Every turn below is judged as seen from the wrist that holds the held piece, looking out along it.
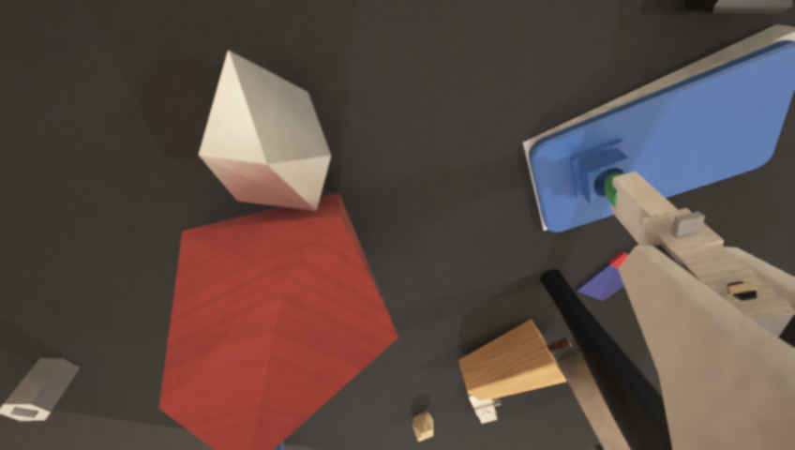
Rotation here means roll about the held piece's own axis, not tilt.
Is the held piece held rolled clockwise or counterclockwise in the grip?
Counterclockwise
